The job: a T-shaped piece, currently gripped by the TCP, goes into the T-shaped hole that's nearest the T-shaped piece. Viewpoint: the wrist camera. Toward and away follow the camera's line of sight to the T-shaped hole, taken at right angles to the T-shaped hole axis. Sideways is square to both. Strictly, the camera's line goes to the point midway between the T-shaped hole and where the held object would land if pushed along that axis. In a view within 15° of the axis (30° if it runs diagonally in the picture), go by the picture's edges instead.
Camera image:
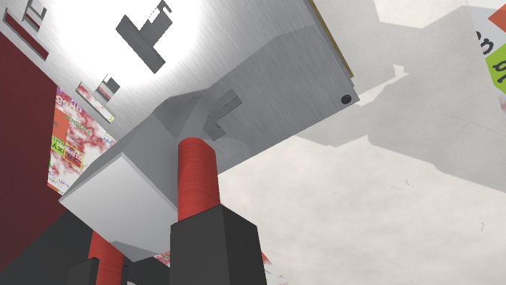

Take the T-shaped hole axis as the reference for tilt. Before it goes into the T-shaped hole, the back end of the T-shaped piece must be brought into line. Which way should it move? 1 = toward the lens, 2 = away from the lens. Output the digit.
2
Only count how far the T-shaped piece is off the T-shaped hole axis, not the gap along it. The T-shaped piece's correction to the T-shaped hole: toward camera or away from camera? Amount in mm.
Toward camera, 12.2 mm.
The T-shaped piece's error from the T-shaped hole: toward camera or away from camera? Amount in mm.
Away from camera, 12.2 mm.
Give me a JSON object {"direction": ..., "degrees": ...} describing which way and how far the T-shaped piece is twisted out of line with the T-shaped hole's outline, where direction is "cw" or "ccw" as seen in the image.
{"direction": "cw", "degrees": 3}
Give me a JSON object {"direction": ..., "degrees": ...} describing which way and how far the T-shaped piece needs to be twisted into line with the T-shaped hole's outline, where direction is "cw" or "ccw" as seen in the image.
{"direction": "ccw", "degrees": 3}
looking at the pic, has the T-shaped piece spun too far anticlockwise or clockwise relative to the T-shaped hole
clockwise
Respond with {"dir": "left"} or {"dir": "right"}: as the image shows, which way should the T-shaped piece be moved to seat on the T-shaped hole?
{"dir": "right"}
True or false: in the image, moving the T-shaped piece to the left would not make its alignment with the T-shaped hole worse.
False
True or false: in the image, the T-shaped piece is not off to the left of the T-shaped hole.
False
